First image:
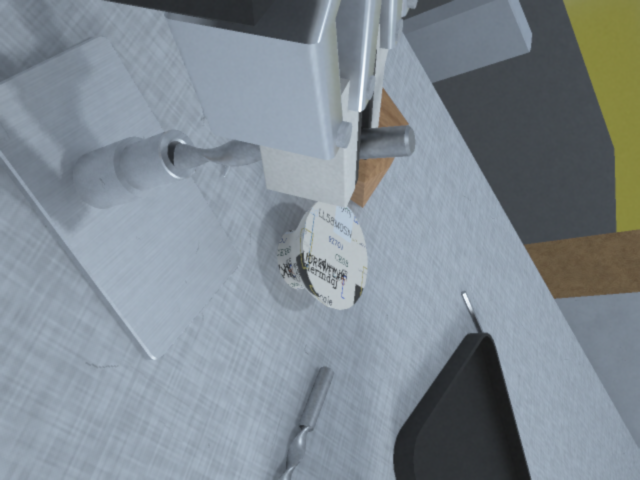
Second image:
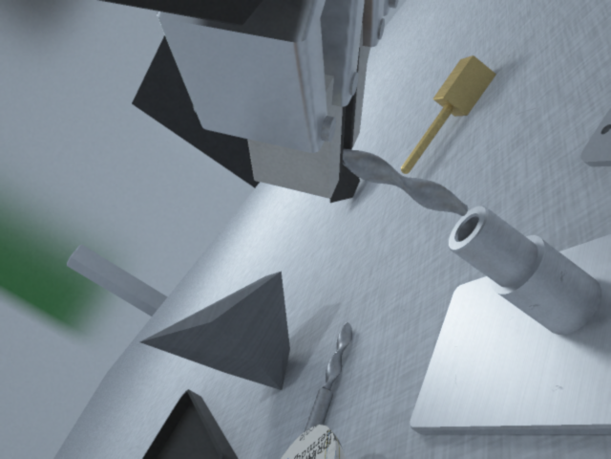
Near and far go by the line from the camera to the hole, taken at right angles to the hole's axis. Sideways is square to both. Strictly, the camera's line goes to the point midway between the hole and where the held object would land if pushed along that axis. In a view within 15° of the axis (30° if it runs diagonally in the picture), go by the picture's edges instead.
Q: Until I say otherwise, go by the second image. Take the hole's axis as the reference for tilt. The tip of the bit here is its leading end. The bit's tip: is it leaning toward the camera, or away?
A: toward
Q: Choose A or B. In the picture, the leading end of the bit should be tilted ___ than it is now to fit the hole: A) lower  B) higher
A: A
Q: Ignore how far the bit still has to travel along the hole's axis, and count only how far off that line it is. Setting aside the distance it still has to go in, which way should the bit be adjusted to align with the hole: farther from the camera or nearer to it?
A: Nearer
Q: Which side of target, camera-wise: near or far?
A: Far.
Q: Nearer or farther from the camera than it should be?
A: farther
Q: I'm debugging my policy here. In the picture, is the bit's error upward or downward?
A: Upward
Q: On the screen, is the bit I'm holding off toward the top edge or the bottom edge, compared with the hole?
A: top
